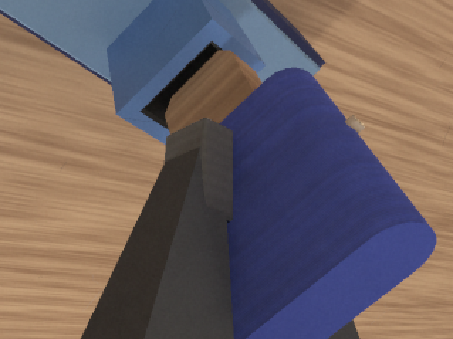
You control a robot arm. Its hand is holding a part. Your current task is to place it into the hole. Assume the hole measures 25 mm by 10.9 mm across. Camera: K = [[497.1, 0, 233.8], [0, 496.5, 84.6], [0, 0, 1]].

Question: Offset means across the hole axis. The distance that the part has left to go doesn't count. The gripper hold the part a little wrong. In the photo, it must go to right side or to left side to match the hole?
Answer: Left side

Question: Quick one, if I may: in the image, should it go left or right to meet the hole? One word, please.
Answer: left

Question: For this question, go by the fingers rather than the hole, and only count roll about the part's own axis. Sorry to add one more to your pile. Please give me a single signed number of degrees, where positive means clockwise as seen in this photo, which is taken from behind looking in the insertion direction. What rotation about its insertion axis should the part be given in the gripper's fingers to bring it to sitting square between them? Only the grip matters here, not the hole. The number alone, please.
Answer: -5

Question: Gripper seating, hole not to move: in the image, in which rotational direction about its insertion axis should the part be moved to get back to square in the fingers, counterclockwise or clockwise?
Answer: Counterclockwise

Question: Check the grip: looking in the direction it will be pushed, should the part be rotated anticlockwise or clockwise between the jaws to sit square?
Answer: It should be rotated anticlockwise between the jaws.

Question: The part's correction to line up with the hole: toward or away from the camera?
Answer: Away

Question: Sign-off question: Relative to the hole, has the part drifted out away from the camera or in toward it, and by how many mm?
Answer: In toward the camera, 2 mm
